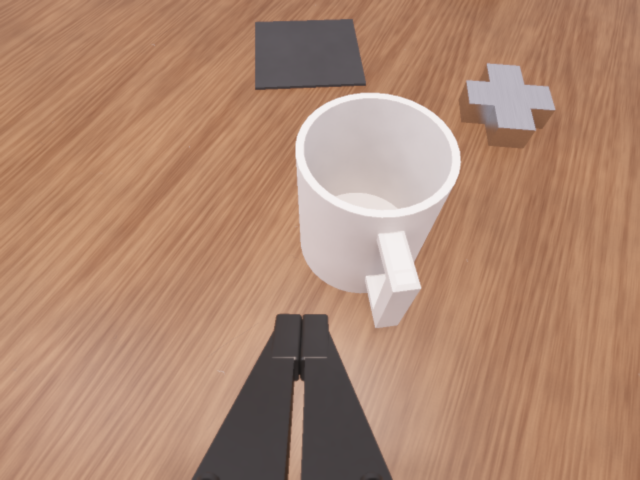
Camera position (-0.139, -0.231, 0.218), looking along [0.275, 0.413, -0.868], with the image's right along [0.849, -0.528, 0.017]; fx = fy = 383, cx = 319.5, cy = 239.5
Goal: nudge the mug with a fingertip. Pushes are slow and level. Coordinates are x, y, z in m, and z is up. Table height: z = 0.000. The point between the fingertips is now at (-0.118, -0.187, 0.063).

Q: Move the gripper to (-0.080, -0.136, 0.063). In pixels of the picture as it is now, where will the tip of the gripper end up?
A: (314, 198)

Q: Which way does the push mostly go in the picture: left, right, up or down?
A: up

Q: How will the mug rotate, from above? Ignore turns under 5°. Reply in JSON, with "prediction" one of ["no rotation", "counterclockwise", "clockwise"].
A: {"prediction": "clockwise"}
